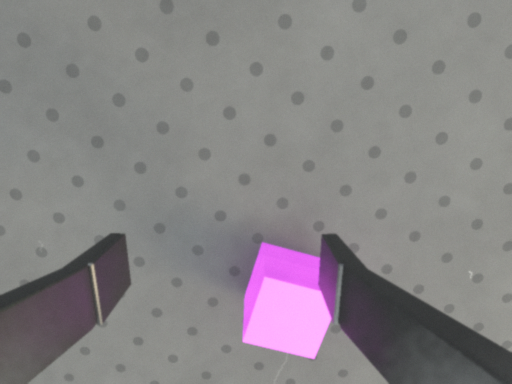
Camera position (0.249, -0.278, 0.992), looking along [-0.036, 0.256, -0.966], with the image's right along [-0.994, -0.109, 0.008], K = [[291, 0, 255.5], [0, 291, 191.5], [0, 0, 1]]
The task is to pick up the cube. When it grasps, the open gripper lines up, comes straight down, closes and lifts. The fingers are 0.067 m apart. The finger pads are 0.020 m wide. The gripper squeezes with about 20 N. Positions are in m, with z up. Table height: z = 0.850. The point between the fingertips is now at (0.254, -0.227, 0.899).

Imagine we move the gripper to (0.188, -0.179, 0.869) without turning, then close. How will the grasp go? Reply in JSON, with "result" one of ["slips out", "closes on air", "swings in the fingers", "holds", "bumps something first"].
{"result": "bumps something first"}
